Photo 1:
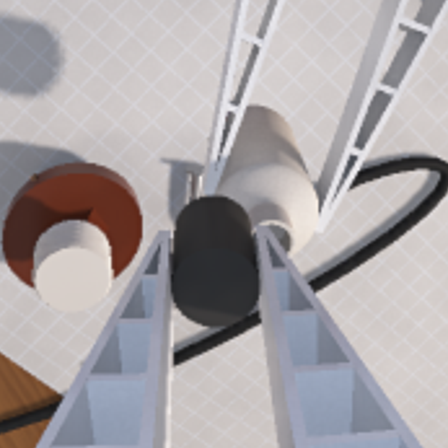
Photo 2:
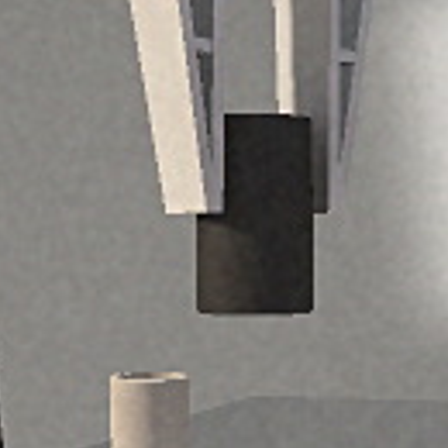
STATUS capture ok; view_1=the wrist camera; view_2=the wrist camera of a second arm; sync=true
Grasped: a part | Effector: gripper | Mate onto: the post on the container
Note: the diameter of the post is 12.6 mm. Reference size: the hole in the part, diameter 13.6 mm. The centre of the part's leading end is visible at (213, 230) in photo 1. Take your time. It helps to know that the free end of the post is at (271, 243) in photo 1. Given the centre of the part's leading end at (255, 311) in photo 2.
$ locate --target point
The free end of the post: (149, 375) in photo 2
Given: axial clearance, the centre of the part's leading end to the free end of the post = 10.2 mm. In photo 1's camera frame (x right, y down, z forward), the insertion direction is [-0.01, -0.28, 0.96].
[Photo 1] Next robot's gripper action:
Move the part 13.7 mm right and 9.9 mm farther from the camera. Then push it straight on.
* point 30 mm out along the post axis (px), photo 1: (282, 298)
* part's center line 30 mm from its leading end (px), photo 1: (215, 288)
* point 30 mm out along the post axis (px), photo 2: (147, 186)
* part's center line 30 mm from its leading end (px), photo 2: (253, 120)
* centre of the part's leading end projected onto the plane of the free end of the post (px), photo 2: (255, 376)
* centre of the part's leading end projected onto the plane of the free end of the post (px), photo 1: (212, 214)
